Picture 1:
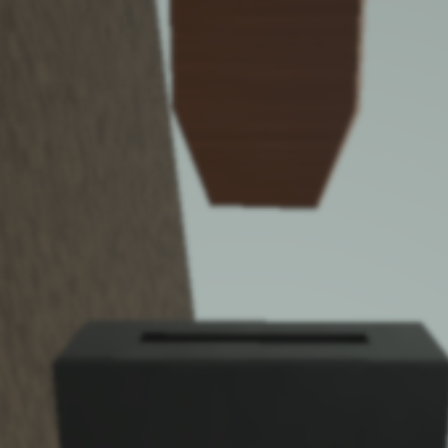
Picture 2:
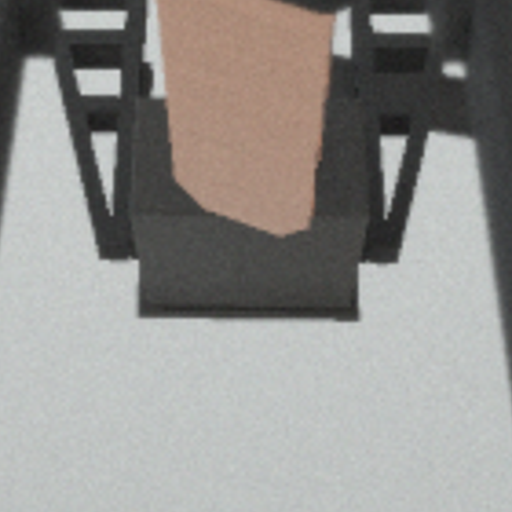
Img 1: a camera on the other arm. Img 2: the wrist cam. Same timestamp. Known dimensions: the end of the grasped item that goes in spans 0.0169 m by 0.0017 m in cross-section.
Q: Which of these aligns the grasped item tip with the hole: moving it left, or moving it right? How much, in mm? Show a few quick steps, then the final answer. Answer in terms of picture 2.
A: Tip at [243, 219], hole at [249, 154]
Gap along the axis ≈ 9.3 mm
Pushed straight in, it lands at [243, 243]
Its miss has a component of 5.3 px left
Scale that way ≈ 7.58 px/mm
Offset = 5.3 / 7.58 = 0.7 mm
Answer: right, 0.7 mm
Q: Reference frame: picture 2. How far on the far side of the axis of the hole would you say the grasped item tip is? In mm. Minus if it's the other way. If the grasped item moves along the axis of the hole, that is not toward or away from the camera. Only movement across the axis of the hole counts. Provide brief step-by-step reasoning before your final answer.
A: Picture 2: tip at [243, 219], hole at [249, 154]
Picture 1: tip at [263, 207], hole at [254, 338]
Let g be the gap along the axis, d the offset away from picture 2's camera, and s the offset to the right in picture 2
s ≈ -0.7 mm
In picture 2 it looks -7.7 mm out along the axis: 0.36 g + 0.93 d = -7.7
In picture 1 it looks 11.5 mm out along the axis: 0.98 g - 0.2 d = 11.5
Solving: g = 9.3 mm, d = -11.9 mm
Answer: -11.9
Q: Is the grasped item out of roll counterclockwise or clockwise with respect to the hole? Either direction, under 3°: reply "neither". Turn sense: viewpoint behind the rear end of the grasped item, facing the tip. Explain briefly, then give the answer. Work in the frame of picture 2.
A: Across its tip, its midline runs from [204, 205] to [282, 233]
Matched to the hole, that would run from [202, 218] to [284, 219]
So it's rolled about 19° clockwise
Answer: clockwise
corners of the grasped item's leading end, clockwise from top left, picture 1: [209, 206], [213, 205], [318, 209], [315, 210]
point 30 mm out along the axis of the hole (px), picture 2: [250, 58]
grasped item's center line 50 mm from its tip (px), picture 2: [243, 43]
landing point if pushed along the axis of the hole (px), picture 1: [262, 312]
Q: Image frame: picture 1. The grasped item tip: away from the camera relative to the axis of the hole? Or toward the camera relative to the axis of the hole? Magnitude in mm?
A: away, 11.8 mm
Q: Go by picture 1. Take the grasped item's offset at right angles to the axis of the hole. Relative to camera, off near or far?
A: Far
